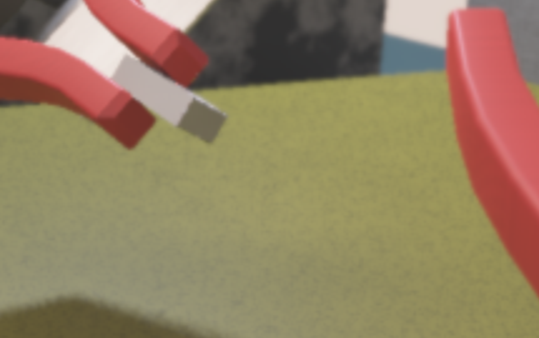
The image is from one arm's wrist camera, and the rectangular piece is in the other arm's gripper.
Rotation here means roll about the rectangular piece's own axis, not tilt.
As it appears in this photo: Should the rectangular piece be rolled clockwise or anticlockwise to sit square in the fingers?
Clockwise
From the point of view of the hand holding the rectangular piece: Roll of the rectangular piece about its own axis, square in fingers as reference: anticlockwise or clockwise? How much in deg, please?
Clockwise, 13°
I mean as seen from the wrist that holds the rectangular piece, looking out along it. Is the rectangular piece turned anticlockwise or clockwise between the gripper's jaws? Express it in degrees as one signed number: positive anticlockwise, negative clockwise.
-13
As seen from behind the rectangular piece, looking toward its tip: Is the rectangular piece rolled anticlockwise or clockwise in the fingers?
Clockwise
